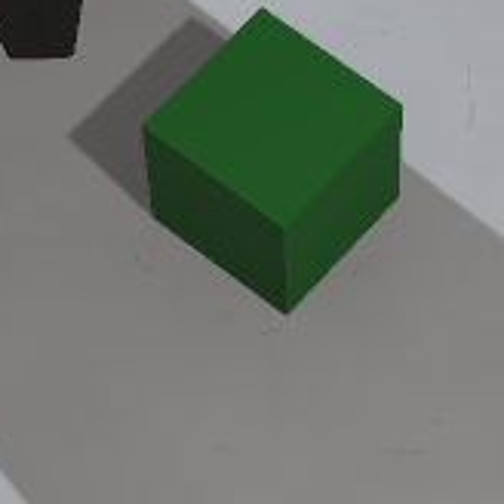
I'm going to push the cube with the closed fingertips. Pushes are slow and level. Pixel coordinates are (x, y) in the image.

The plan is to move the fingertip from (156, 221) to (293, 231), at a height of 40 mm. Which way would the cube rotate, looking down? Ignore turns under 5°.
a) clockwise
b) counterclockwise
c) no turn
b
